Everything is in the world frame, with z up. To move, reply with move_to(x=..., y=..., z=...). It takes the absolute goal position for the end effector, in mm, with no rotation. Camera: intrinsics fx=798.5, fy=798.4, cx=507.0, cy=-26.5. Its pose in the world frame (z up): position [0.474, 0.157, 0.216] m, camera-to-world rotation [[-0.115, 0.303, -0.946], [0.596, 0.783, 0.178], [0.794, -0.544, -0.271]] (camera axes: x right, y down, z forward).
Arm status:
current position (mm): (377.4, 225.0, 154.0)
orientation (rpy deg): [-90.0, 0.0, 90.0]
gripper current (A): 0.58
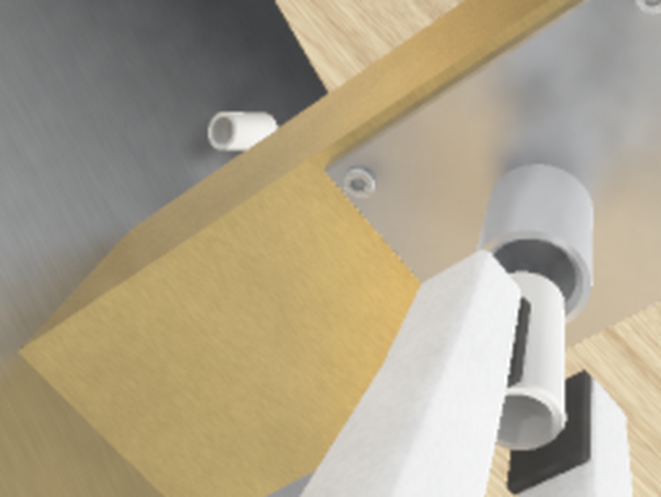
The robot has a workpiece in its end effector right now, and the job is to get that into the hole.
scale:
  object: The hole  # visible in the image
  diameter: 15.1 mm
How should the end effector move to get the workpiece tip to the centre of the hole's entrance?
move_to(x=372.3, y=225.3, z=154.7)
